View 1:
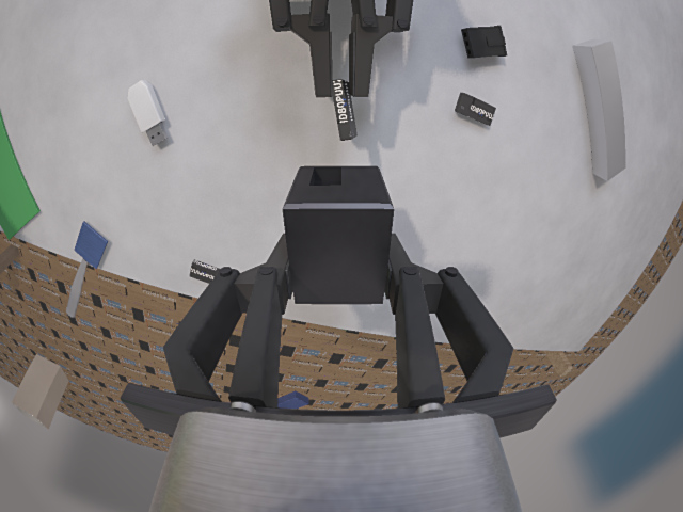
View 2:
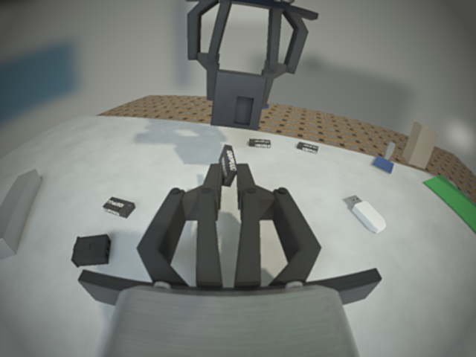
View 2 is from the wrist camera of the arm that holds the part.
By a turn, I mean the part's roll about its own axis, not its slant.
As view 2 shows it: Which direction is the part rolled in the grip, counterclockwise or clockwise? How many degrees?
Clockwise, 20 degrees
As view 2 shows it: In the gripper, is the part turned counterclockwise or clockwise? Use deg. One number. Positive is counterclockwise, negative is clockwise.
-20
